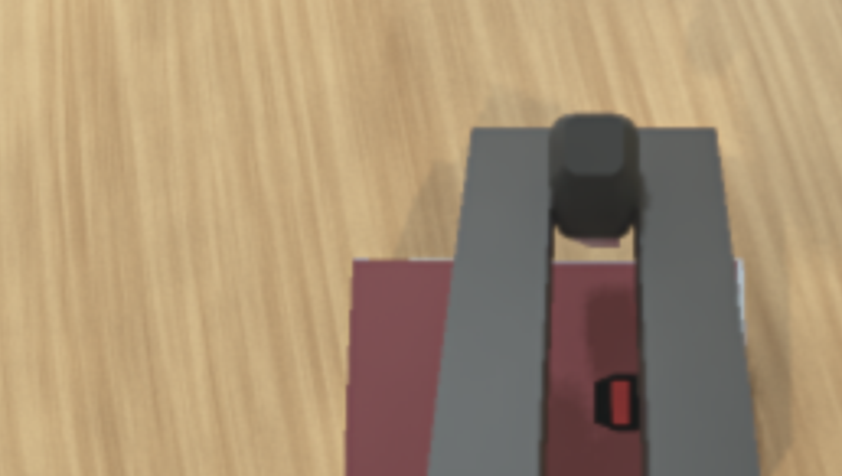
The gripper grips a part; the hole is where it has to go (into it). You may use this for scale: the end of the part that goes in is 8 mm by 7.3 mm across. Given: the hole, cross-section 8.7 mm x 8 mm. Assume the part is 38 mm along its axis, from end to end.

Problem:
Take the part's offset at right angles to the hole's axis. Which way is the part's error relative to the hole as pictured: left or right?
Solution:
Left

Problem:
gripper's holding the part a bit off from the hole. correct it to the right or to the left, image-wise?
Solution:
to the right

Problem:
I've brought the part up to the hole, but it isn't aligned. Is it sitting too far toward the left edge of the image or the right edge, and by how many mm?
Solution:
The left edge, 3.9 mm

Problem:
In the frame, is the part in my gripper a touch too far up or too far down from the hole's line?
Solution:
up

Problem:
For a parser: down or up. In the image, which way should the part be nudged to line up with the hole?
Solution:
down

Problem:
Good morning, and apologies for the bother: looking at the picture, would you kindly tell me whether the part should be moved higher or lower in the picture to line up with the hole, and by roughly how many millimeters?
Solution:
Lower, by 25.9 mm
